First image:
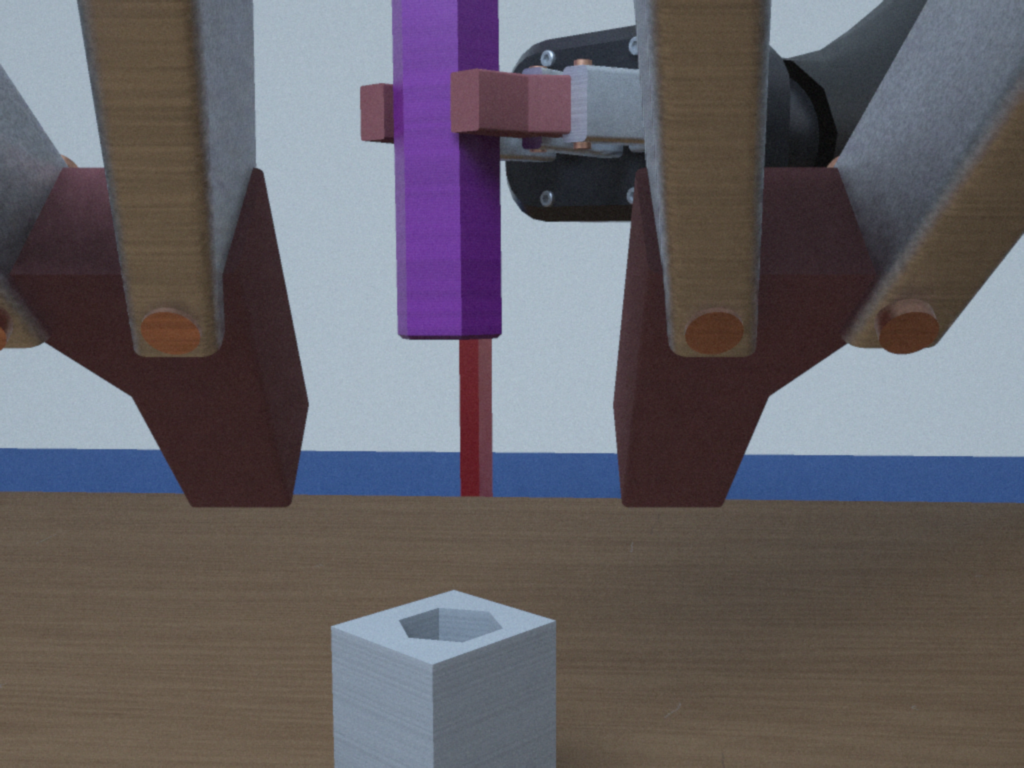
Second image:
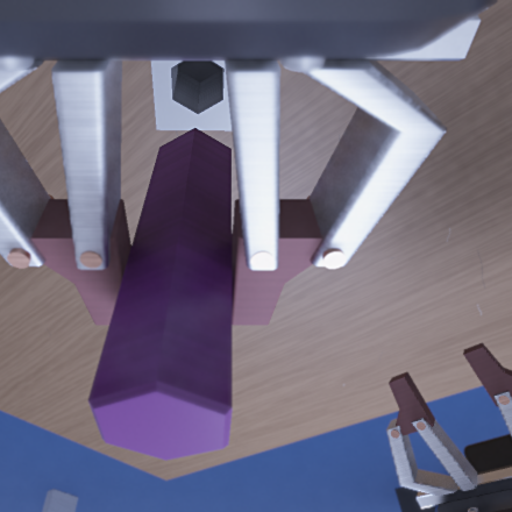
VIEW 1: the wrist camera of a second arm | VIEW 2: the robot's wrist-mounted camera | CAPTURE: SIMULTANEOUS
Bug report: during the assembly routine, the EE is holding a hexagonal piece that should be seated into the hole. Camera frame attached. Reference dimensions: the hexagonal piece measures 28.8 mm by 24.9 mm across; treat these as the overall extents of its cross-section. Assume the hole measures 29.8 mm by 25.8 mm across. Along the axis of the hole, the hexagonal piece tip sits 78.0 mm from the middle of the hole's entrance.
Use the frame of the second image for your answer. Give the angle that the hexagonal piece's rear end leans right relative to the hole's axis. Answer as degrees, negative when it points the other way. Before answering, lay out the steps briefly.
Tip at (195,165)
50 mm back along its center line: (184,254)
If it were straight, that would be at (190,258)
The difference has a component of 6.0 px left
At about 3.69 px/mm, that's 6.0 / 3.69 = 1.6 mm
Its rear end leans asin(1.6 / 50) = 2° that way, so its tip points right
So: -2
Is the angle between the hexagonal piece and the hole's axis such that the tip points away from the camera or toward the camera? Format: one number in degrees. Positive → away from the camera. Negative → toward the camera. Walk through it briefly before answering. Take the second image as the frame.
If it were straight, the hexagonal piece would be seen about 29° from end-on
It's seen about 28° from end-on
Its rear end leans 29 - 28 = 1° toward the camera, so its tip points away from the camera
So: 1
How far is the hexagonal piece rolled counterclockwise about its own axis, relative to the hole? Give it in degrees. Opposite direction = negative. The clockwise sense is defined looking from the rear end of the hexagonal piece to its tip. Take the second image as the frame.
0
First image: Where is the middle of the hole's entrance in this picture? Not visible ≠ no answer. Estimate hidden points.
(450,624)
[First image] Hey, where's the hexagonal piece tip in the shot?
(449,338)
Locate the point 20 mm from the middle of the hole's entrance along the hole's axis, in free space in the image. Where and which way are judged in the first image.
(449,552)
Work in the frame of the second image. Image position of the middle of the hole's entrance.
(197,84)
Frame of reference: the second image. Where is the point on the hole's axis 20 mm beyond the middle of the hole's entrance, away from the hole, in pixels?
(196,100)
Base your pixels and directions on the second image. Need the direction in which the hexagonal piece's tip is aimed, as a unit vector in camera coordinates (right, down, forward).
[0.05, -0.69, 0.73]
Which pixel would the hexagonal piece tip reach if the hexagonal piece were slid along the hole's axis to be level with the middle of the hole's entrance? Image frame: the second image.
(200,85)
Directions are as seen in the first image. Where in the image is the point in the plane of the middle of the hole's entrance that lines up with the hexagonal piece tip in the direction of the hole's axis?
(452,626)
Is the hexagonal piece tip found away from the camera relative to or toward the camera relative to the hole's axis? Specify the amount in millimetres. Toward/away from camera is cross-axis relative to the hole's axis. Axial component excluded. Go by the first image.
1.6 mm toward
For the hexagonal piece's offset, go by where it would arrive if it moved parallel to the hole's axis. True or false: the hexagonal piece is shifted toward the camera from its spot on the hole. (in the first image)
True
